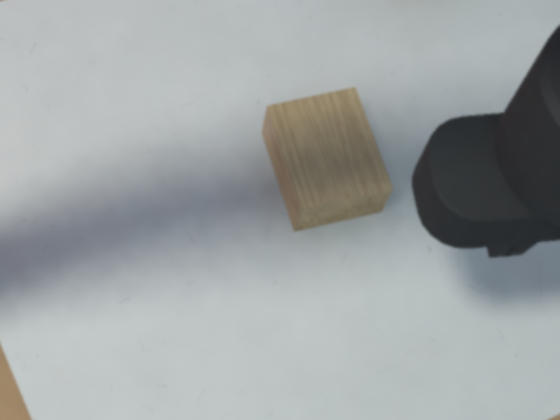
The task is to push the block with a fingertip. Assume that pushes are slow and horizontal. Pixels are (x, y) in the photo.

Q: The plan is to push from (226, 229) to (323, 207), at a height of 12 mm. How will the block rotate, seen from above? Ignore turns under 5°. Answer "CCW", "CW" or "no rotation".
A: CCW
